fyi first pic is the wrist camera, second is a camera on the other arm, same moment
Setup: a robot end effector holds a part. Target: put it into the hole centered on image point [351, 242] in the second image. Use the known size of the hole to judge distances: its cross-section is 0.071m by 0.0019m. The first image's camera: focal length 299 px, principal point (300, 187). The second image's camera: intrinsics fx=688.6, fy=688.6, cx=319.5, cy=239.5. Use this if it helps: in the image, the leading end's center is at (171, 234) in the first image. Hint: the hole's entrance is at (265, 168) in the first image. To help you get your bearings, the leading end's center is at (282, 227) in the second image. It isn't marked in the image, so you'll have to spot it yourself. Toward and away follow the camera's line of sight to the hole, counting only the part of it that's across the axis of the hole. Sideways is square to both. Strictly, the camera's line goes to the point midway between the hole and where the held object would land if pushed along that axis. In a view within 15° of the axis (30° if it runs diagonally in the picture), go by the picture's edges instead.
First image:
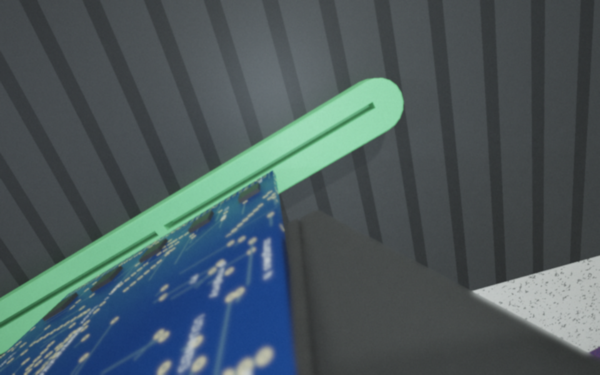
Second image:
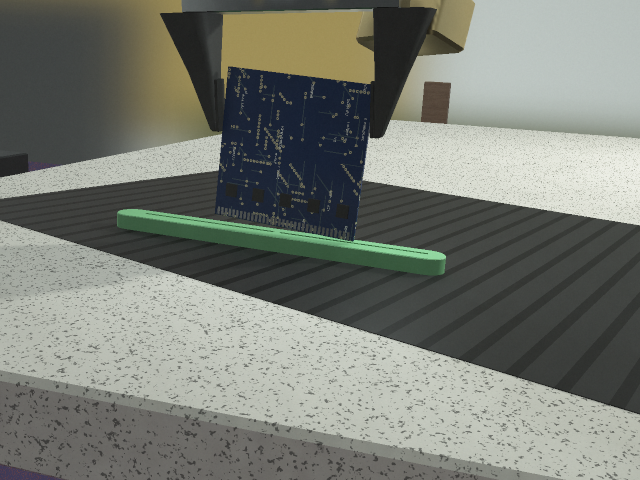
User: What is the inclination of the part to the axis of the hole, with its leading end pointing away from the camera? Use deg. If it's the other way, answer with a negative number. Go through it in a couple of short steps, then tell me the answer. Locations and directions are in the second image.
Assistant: If it were straight, the part would be seen about 77° from end-on
It's seen about 78° from end-on
Its rear end leans 78 - 77 = 1° away from the camera, so its leading end points towards the camera
Answer: -1
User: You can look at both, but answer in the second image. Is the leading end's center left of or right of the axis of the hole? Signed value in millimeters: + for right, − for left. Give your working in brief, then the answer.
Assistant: Leading end at (282, 227), hole at (351, 242)
Gap along the axis ≈ 3.2 mm
Pushed straight in, it lands at (281, 233)
Its miss has a component of 69.5 px left
Scale that way ≈ 2.16 px/mm
Offset = 69.5 / 2.16 = 32.2 mm
Answer: -32.2
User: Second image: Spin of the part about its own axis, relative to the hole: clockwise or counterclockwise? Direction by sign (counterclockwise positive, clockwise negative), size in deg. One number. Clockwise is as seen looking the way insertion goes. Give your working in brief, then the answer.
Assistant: Across its leading end, its midline runs from (218, 214) to (350, 241)
Matched to the hole, that would run from (218, 214) to (350, 241)
So it's rolled about 0°
Answer: 0
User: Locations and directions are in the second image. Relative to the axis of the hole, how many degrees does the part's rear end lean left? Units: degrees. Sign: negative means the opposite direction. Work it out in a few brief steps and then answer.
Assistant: Leading end at (282, 227)
50 mm back along its center line: (294, 119)
If it were straight, that would be at (286, 119)
The difference has a component of 7.8 px right
At about 2.22 px/mm, that's 7.8 / 2.22 = 3.5 mm
Its rear end leans asin(3.5 / 50) = 4° that way, so its leading end points left
Answer: -4
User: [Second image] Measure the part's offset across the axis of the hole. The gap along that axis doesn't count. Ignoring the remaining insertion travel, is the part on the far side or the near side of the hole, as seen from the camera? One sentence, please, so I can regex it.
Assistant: It is on the far side.
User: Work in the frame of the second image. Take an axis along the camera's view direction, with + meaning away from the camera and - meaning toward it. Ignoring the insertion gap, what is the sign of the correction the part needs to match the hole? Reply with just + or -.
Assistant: -
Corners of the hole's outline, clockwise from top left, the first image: (166, 223), (369, 103), (372, 109), (170, 228)
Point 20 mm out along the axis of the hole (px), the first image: (263, 191)
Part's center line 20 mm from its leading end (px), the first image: (144, 269)
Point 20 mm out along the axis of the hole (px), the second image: (353, 199)
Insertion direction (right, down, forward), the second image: [-0.05, 0.97, 0.25]
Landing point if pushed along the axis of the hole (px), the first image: (174, 229)
